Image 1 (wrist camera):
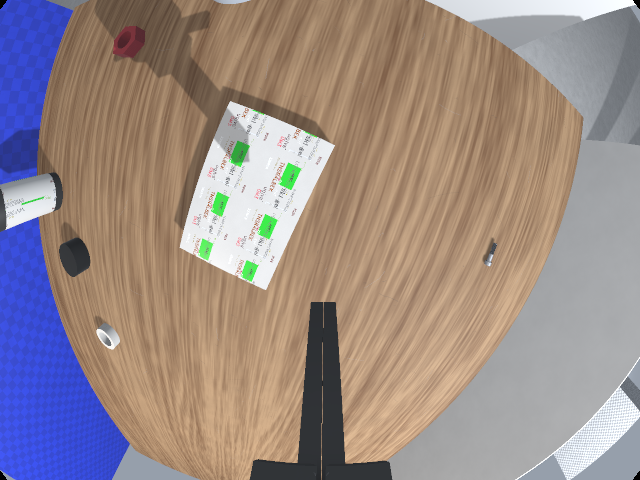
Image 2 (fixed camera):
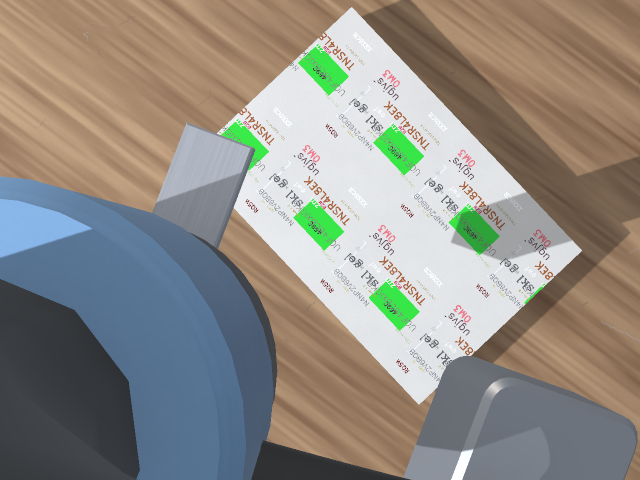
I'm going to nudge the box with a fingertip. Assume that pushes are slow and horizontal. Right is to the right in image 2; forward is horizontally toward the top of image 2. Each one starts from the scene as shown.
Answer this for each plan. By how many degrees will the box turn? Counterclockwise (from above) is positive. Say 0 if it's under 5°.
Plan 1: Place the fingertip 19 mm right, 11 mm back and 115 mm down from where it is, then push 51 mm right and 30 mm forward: 21
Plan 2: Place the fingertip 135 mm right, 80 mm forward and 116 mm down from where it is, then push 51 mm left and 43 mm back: -16
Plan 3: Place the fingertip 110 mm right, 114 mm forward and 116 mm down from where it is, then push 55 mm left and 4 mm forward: 15
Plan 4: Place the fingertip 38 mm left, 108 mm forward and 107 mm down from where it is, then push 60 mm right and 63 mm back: 19
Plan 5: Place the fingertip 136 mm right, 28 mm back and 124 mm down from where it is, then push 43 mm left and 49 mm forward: 0
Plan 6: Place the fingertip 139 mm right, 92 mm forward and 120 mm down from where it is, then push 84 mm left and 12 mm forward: 21
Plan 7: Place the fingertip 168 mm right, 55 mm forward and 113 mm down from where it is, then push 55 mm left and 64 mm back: -34
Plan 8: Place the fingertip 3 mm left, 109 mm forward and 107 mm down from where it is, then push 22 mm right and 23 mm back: 0
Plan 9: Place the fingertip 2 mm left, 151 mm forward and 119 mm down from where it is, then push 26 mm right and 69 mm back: 9
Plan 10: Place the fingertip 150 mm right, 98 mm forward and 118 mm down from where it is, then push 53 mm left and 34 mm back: 0
